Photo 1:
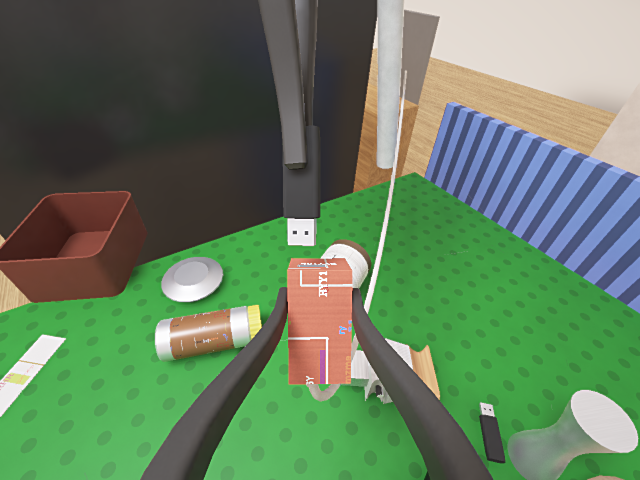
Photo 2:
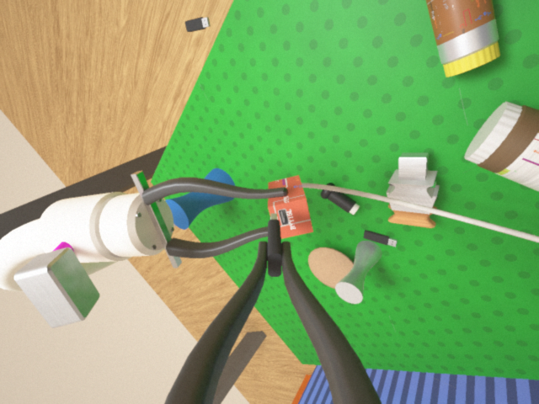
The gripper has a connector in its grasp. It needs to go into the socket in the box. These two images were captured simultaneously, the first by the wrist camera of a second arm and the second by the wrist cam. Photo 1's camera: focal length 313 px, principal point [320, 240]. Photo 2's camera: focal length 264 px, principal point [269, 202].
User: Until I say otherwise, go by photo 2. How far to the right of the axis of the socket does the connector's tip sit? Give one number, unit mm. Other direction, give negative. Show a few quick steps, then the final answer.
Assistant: Tip at [273, 220], socket at [283, 217]
Gap along the axis ≈ 10.9 mm
Pushed straight in, it lands at [273, 214]
Its miss has a component of 10.0 px to the left
Scale that way ≈ 1.35 px/mm
Offset = 10.0 / 1.35 = 7.4 mm
So: -7.4
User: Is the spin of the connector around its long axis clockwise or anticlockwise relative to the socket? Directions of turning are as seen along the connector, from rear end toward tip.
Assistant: Clockwise
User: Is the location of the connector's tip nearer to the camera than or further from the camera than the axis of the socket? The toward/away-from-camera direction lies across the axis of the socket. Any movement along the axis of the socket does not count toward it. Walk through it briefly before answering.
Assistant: Photo 2: tip at [273, 220], socket at [283, 217]
Photo 1: tip at [302, 245], socket at [312, 265]
Let g be the gap along the axis, d the offset away from photo 2's camera, and s the offset to the right in photo 2
s ≈ -7.4 mm
In photo 2 it looks 1.9 mm out along the axis: 0.46 g + 0.89 d + 0.04 s = 1.9
In photo 1 it looks 9.2 mm out along the axis: 0.98 g - 0.04 d + 0.21 s = 9.2
Solving: g = 10.8 mm, d = -3.1 mm
So: Nearer
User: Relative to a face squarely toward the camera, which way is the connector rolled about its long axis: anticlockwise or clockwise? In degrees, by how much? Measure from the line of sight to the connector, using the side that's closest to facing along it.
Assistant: Clockwise, 2°
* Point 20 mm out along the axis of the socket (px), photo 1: [312, 223]
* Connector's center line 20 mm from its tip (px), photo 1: [301, 199]
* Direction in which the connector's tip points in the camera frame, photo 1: [0.00, 0.99, 0.13]
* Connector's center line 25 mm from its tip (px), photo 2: [274, 240]
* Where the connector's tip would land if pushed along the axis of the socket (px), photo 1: [302, 268]
